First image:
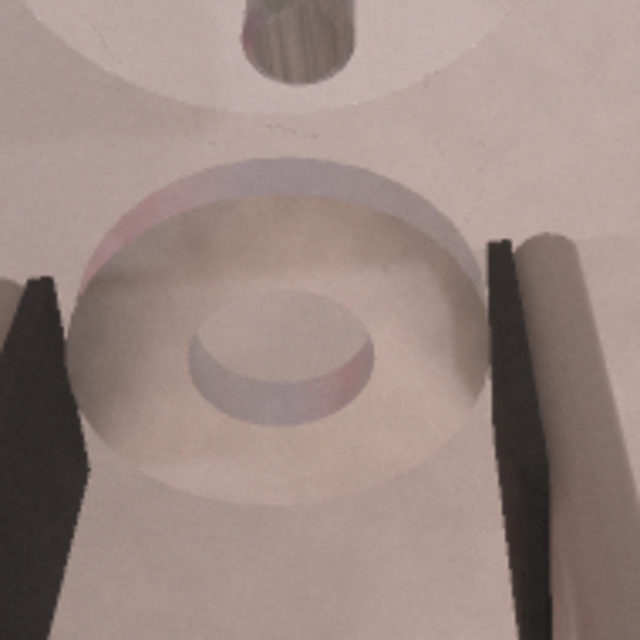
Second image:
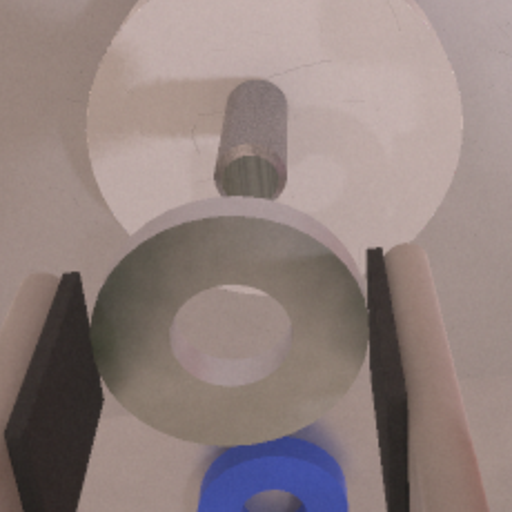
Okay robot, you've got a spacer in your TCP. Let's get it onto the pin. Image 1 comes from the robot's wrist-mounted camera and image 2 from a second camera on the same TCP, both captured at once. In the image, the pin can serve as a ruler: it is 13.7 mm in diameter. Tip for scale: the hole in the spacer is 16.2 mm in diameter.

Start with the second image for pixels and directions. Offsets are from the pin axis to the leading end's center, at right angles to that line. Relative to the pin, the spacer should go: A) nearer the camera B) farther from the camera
B
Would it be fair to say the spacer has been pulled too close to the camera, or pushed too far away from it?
pulled
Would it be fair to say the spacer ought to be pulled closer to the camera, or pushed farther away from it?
pushed
